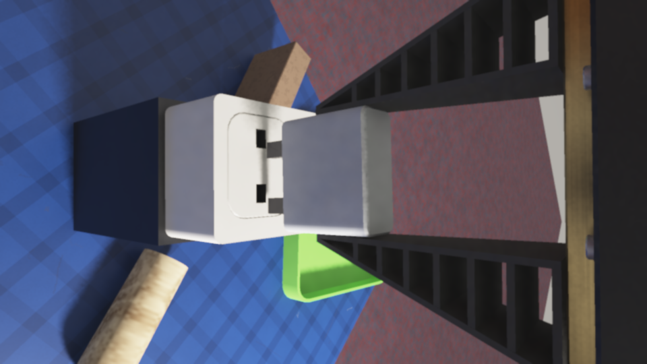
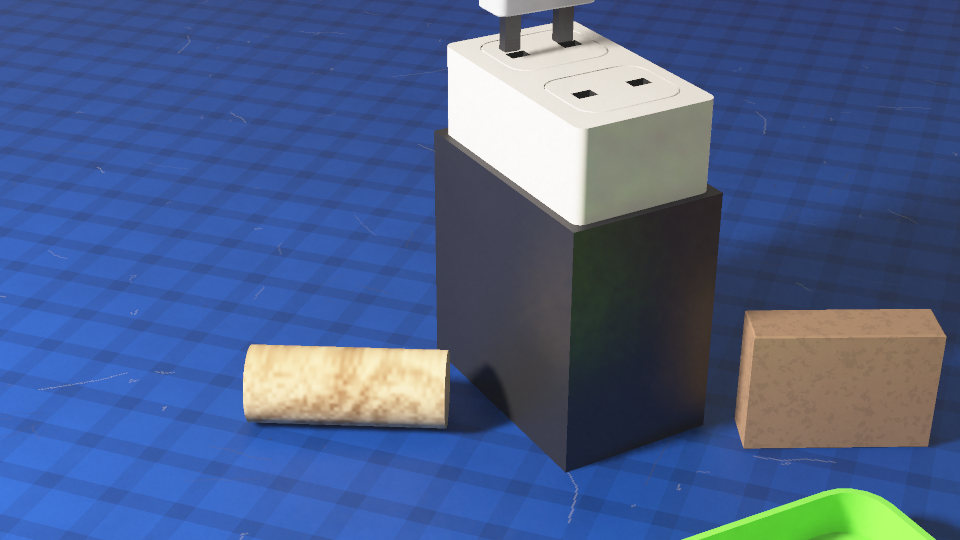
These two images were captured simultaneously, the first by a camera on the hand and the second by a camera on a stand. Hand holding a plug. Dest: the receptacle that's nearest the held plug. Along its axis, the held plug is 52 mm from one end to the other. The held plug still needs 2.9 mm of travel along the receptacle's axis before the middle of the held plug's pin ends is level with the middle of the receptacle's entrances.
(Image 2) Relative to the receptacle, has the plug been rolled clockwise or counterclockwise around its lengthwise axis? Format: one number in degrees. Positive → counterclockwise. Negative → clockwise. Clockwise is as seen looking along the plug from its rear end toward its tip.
0.0

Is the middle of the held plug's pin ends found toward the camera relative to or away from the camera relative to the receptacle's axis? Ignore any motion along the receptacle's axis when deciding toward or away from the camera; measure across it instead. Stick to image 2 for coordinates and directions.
toward

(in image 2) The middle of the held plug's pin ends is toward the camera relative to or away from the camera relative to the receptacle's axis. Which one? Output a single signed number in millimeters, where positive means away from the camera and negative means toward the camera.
-4

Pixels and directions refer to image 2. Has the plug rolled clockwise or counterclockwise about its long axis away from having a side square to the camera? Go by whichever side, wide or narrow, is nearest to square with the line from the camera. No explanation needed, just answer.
counterclockwise

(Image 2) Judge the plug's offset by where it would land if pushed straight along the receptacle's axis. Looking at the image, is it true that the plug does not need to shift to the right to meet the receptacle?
No
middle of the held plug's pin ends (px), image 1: (270, 178)
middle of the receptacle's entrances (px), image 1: (261, 166)
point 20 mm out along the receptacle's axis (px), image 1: (297, 164)
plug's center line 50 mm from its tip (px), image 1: (374, 171)
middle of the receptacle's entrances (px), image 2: (544, 49)
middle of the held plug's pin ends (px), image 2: (536, 45)
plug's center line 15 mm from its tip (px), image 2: (537, 4)
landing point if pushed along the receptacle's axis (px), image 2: (536, 53)
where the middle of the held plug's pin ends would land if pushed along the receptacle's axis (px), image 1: (265, 178)
